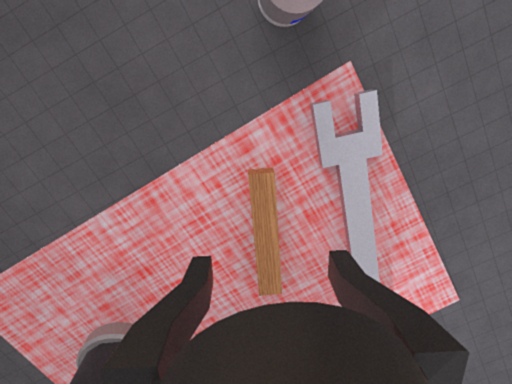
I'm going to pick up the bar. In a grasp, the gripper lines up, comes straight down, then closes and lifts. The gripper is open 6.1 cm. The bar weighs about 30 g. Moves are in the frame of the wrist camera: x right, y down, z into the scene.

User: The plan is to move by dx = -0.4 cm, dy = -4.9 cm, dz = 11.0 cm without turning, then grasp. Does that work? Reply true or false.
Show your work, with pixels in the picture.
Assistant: Open fingertips: (224, 181) and (295, 179)
Their height above the table: 2.3 cm
Way in: clear.
Between the pads: nothing. They close 0.6 cm short of it.
Answer: false

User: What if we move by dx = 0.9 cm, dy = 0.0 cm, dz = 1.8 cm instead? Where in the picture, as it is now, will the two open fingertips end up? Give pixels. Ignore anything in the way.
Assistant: (232, 261) and (337, 257)

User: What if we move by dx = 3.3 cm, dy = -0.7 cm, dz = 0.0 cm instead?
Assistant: (275, 255) and (390, 250)
